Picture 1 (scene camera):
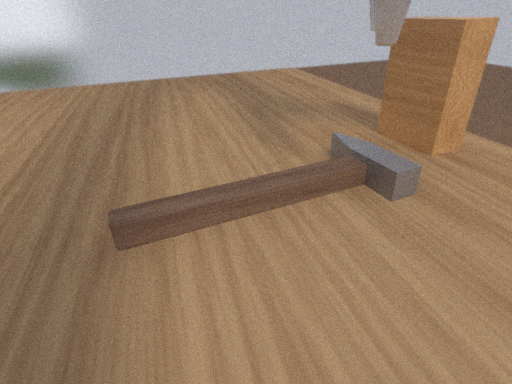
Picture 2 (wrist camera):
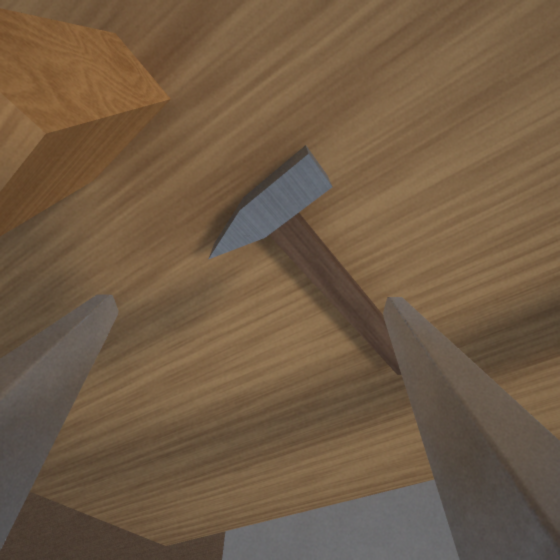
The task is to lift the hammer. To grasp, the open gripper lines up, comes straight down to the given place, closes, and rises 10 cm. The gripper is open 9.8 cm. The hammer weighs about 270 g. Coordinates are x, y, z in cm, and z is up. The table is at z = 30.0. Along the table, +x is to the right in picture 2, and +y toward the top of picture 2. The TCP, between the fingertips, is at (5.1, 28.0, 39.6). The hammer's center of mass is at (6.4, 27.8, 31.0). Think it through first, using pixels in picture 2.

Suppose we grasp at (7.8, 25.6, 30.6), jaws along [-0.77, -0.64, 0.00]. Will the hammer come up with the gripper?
Open fingertips: (249, 285) and (371, 199)
Their height above the table: 0.6 cm
Way in: clear.
The fingers overlap it by 1.0 cm from their tips.
Width at the pads: 1.8 cm
Once gripped, the pads press on it head-on.
Weight: about 270 g
Center of mass: (283, 217), 2.6 cm horizontally from the middle of where it's gripped
The pads can hold that.
Answer: Yes.
